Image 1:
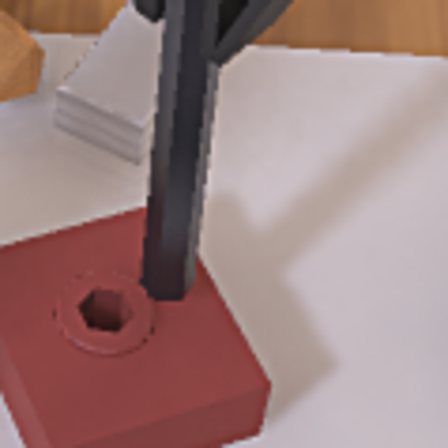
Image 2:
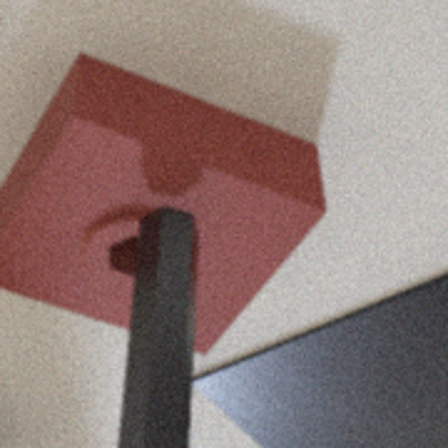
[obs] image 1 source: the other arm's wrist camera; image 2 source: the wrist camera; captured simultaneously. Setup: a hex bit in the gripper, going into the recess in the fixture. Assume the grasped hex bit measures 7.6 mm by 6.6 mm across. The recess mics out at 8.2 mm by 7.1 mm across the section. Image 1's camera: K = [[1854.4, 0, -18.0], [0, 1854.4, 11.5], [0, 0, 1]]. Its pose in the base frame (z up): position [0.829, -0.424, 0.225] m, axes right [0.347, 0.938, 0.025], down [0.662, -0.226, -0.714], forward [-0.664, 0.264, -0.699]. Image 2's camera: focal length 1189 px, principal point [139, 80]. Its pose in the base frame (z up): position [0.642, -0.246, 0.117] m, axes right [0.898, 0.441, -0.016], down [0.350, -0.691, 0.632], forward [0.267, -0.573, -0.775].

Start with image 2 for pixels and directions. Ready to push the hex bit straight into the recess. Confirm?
No. Tilt the hex bit's tail end 3° to the right, pivoting on its leading end. Twist it 9° clockwise, as seen from its tail end. Move the hex bit 4.2 mm to the left and 8.1 mm away from the viewer. Then guide it straight in.
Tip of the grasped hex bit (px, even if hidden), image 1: [166, 285]
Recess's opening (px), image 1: [105, 310]
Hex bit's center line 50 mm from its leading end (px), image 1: [195, 18]
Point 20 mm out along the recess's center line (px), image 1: [116, 219]
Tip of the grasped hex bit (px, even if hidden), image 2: [169, 224]
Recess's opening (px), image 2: [136, 257]
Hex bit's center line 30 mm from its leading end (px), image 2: [155, 431]
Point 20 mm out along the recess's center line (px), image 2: [133, 387]
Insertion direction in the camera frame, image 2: [0.02, -0.63, 0.77]
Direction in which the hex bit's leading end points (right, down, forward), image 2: [0.07, -0.61, 0.79]
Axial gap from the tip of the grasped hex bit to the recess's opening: 2.0 mm
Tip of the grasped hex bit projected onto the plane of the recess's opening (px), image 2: [169, 213]
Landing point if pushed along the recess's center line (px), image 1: [165, 294]
